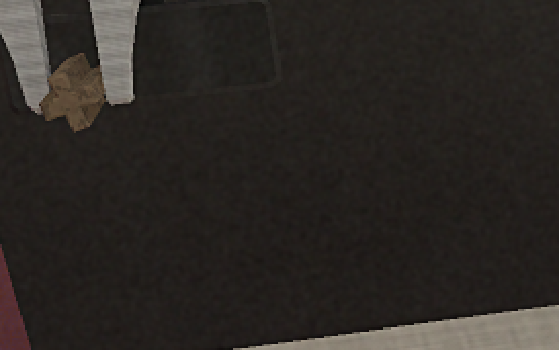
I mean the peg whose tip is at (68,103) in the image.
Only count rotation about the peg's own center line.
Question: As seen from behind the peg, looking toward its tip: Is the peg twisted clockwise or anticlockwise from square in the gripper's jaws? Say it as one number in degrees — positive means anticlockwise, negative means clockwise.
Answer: -14
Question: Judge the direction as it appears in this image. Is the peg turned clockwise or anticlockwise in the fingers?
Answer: Anticlockwise
